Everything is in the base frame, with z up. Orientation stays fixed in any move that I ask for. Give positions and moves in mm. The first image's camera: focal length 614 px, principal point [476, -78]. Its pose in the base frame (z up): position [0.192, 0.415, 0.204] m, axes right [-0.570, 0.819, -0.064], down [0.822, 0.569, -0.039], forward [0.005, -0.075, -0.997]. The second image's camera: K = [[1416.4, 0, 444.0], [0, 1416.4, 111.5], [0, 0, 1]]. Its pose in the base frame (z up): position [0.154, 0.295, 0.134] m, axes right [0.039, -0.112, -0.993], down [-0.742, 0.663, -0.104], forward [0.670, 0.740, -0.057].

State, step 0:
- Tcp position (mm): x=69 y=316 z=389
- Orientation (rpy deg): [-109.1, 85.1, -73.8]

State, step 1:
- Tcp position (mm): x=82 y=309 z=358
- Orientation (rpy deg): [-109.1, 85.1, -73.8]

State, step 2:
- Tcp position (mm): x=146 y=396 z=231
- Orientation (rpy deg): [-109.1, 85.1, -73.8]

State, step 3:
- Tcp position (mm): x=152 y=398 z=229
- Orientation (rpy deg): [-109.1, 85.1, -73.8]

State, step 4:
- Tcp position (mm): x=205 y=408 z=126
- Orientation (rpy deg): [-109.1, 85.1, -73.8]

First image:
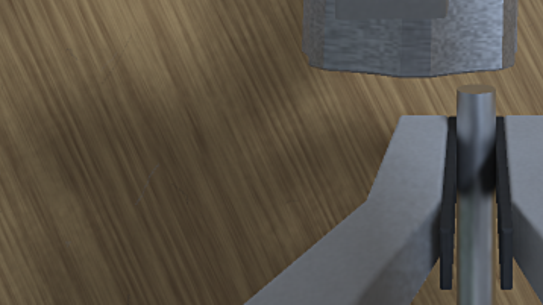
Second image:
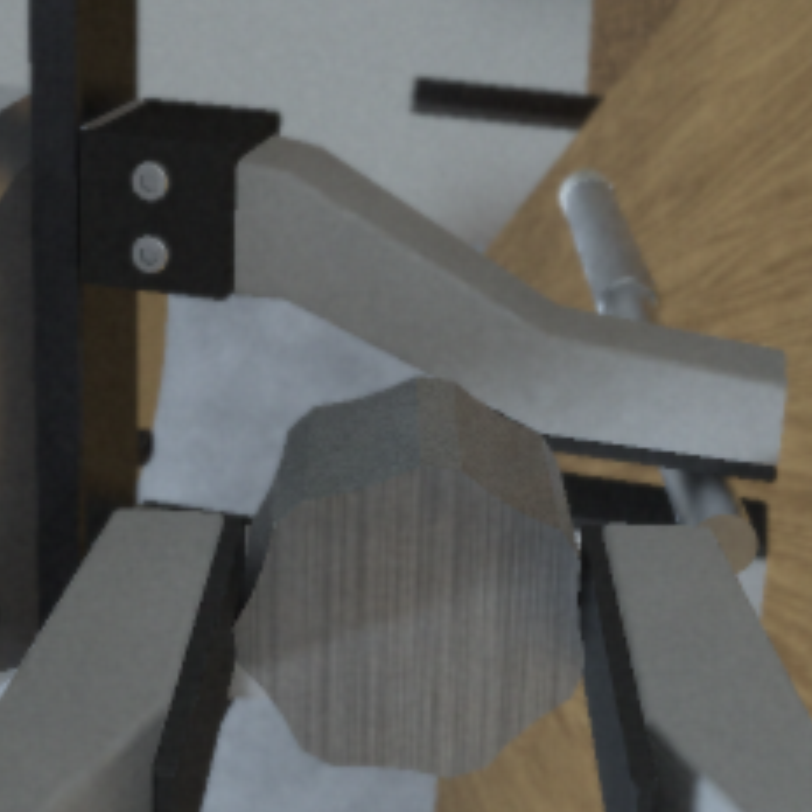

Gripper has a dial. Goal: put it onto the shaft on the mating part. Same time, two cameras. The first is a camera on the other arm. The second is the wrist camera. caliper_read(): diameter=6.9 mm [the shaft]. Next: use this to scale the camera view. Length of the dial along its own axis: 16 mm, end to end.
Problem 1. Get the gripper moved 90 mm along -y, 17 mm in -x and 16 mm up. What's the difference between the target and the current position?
x=-17 y=-90 z=16
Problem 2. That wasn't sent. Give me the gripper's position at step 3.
x=152 y=398 z=229
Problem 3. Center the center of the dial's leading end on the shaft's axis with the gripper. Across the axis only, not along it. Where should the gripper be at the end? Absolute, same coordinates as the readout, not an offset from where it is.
x=201 y=413 z=95
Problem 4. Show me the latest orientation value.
[-109.1, 85.1, -73.8]
